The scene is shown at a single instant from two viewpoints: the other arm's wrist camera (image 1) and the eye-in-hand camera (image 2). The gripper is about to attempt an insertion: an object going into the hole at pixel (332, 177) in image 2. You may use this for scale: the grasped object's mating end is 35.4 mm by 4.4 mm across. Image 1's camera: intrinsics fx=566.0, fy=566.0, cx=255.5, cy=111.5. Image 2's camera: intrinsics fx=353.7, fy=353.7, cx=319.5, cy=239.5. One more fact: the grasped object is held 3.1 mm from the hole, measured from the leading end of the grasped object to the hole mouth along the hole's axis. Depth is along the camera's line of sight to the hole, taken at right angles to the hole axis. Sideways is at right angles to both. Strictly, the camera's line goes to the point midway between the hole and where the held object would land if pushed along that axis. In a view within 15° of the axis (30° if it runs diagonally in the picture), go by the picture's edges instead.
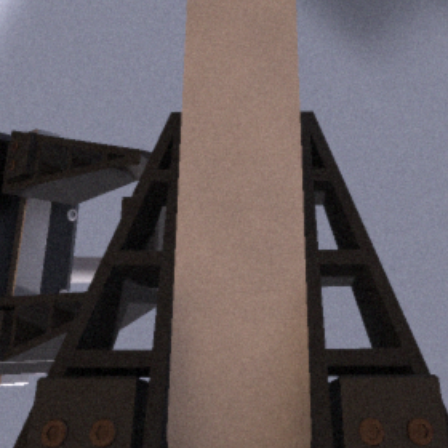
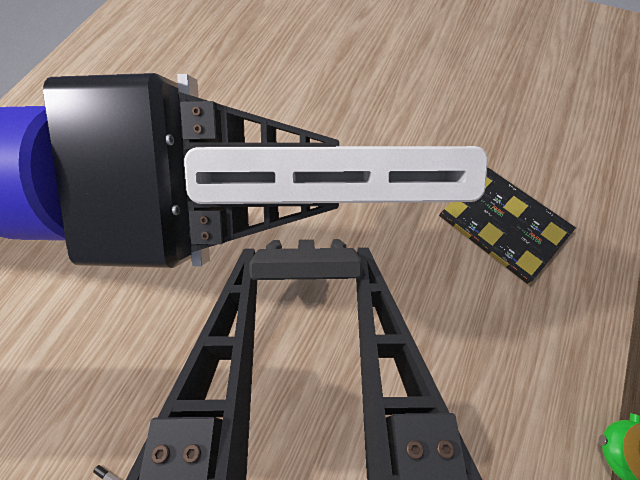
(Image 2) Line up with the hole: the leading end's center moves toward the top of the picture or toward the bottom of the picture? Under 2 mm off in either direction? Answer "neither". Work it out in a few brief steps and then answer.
Leading end at (306, 244), hole at (332, 177)
Gap along the axis ≈ 3.1 mm
Pushed straight in, it lands at (306, 242)
Its miss has a component of 65.3 px toward the bottom of the picture
Scale that way ≈ 2.12 px/mm
Offset = 65.3 / 2.12 = 30.8 mm
Answer: Up
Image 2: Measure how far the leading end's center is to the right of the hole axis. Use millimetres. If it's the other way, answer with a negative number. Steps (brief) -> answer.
Leading end at (306, 244), hole at (332, 177)
Gap along the axis ≈ 3.1 mm
Pushed straight in, it lands at (306, 242)
Its miss has a component of 25.6 px left
Scale that way ≈ 2.12 px/mm
Offset = 25.6 / 2.12 = 12.1 mm
Answer: -12.1
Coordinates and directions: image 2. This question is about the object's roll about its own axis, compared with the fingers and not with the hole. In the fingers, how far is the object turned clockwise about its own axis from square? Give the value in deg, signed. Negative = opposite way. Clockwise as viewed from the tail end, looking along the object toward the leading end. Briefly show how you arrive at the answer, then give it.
Across its leading end, its midline runs from (272, 244) to (340, 243)
Square in the fingers, that would run from (272, 244) to (340, 243)
So it's rolled about 0°
Answer: 0
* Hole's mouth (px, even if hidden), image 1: (241, 162)
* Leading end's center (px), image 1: (128, 209)
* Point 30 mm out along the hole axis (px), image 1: (243, 188)
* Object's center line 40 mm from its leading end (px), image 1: (154, 231)
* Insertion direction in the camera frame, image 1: [0.00, -0.36, -0.93]
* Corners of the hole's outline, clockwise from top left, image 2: (292, 171), (371, 171), (371, 183), (292, 183)
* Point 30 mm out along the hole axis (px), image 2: (336, 179)
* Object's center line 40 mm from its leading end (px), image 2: (306, 266)
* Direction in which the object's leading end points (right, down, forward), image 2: [-0.04, -0.19, 0.98]
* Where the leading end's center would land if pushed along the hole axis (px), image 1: (126, 206)
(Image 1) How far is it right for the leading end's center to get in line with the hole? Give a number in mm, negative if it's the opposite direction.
32.9
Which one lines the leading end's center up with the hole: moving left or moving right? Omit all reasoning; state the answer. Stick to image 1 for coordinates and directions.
Right
